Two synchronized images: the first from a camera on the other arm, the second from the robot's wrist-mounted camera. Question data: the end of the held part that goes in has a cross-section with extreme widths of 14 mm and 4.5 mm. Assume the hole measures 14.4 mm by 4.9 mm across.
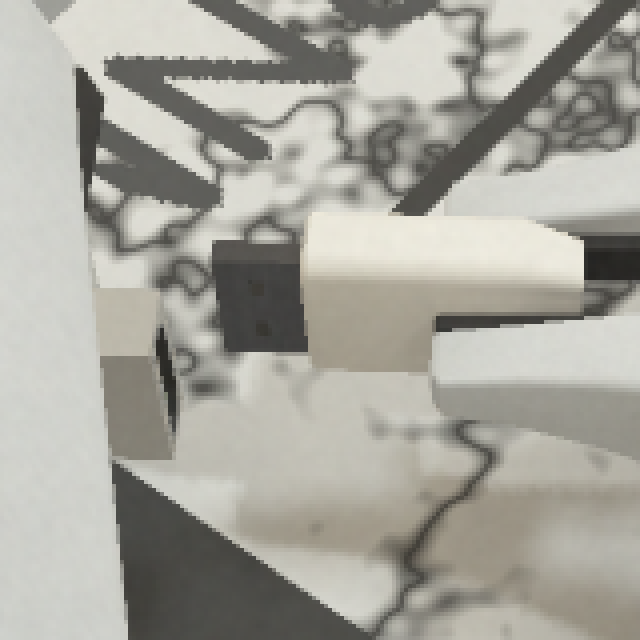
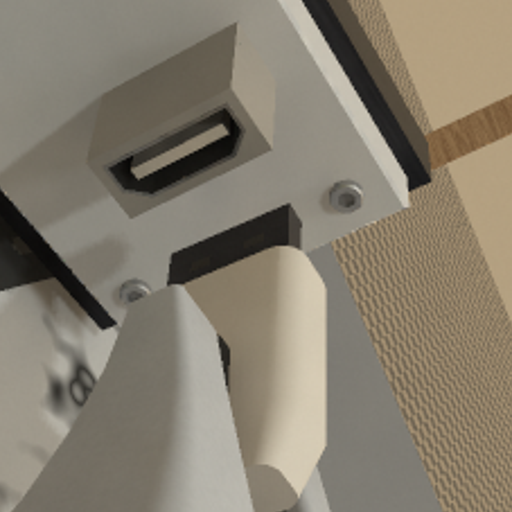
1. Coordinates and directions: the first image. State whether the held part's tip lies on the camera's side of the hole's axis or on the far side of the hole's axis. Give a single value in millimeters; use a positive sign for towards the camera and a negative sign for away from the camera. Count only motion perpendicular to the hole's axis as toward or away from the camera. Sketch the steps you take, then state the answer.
The first image: tip at x=219, y=290, hole at x=167, y=377
The second image: tip at x=240, y=243, hole at x=178, y=156
Let g be the gap along the axis, d the offset away from the first image's camera, and s the offset downward in the first image
s ≈ -8.8 mm
In the first image it looks 5.0 mm out along the axis: 0.98 g + 0.18 d = 5.0
In the second image it looks 7.7 mm out along the axis: 0.55 g + 0.82 d - 0.18 s = 7.7
Solving: g = 4.3 mm, d = 4.6 mm
Answer: -4.6
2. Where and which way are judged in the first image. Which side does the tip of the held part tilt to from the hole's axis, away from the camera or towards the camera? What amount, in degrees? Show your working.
If it were straight, the held part would be seen about 81° from end-on
It's seen about 81° from end-on
Its back end leans 81 - 81 = 0°
Answer: 0 deg
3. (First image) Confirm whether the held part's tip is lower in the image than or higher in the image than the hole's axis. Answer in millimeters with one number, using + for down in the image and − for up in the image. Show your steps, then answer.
Tip at x=219, y=290, hole at x=167, y=377
Gap along the axis ≈ 4.3 mm
Pushed straight in, it lands at x=177, y=288
Its miss has a component of 88.5 px up in the image
Scale that way ≈ 10.08 px/mm
Offset = 88.5 / 10.08 = 8.8 mm
Answer: -8.8
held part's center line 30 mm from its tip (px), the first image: x=519, y=298
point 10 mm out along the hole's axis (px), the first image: x=267, y=380
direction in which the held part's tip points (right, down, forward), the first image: [-1.00, -0.04, 0.08]
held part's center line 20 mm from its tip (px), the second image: x=230, y=373
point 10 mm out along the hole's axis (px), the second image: x=170, y=213
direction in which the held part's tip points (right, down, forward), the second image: [0.03, -0.71, 0.71]
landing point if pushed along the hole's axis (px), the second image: x=241, y=218
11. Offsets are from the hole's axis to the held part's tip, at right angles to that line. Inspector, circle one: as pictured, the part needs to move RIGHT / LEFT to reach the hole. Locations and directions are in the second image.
Left
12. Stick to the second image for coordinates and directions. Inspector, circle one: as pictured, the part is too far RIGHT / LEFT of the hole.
Right
